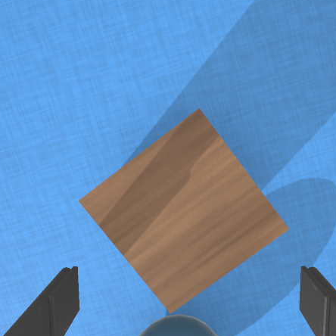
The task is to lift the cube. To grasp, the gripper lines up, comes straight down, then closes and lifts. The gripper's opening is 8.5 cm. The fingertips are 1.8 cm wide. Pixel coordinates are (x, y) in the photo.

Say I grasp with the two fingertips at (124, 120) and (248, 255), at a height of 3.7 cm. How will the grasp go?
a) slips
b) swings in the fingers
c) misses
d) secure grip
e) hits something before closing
d
